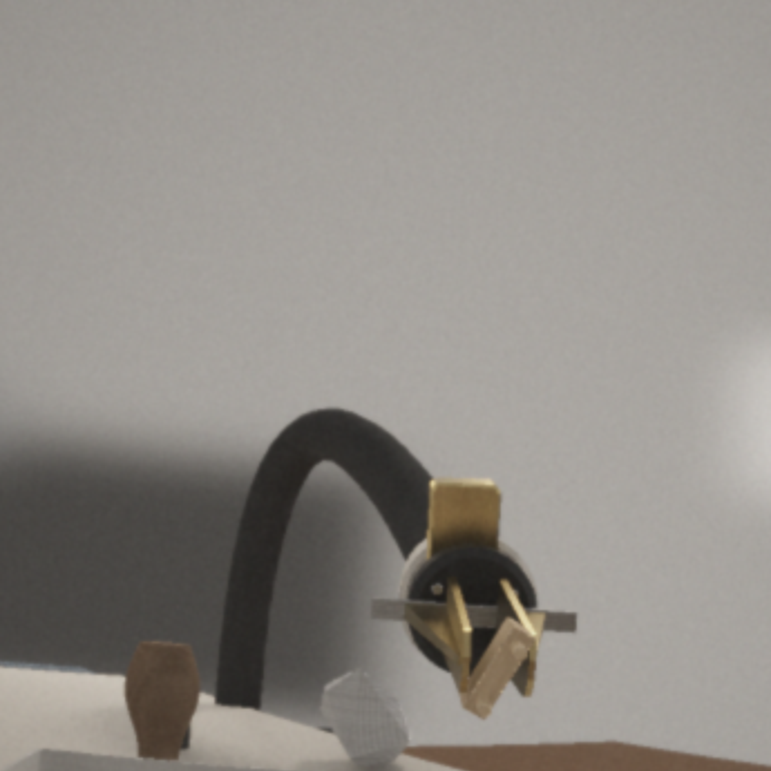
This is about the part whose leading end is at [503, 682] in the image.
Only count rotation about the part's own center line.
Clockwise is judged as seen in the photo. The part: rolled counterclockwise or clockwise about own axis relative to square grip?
Clockwise
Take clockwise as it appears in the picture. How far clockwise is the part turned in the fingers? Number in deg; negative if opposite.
27
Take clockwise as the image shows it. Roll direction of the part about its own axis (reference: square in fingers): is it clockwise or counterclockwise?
Clockwise
